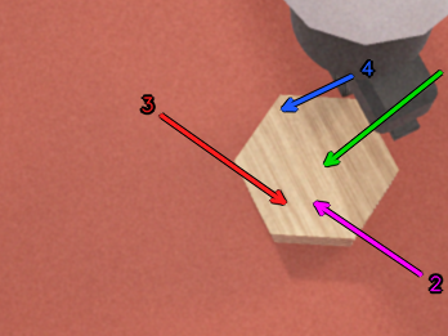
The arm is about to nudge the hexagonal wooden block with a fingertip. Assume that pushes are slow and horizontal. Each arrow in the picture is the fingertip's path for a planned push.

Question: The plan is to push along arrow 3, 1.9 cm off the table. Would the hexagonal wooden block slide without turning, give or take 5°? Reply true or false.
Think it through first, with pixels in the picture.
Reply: The push goes from (161, 115) to (283, 202).
In the picture, it goes mostly right.
The center of mass is at (316, 173).
The push's line passes below the center of mass.
Pushing right, below the center of mass, turns it counterclockwise.
Answer: false
